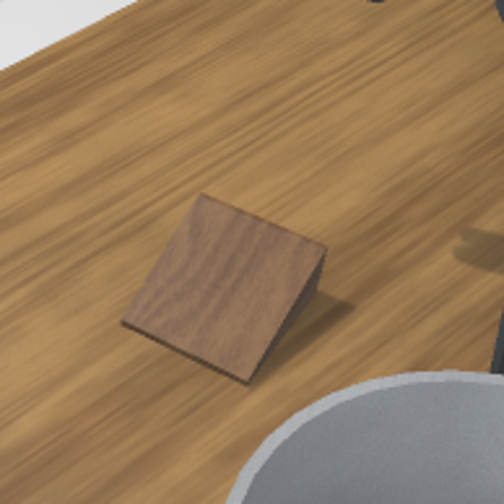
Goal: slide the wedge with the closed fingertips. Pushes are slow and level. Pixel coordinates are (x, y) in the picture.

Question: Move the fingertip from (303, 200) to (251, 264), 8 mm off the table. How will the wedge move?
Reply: It slides along with almost no turn.
